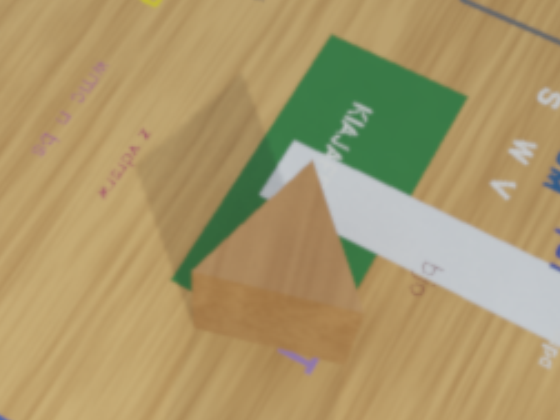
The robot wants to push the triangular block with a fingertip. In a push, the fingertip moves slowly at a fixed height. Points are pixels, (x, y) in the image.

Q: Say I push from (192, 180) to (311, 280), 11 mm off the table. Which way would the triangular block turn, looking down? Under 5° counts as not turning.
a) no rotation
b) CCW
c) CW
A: c
